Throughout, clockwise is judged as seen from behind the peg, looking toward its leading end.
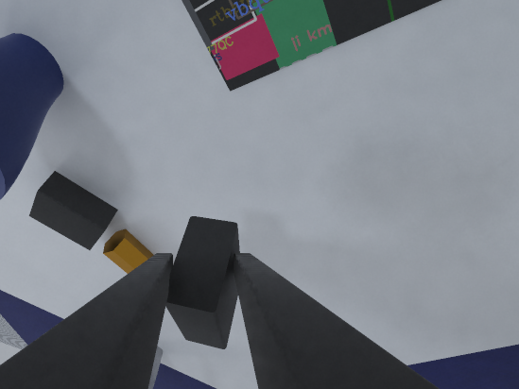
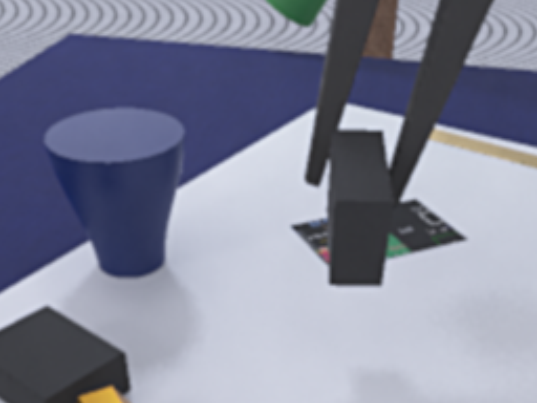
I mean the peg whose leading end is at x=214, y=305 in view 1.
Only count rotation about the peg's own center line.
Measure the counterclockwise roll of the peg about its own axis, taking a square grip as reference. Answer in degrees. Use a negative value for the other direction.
-15
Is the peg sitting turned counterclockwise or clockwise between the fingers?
clockwise
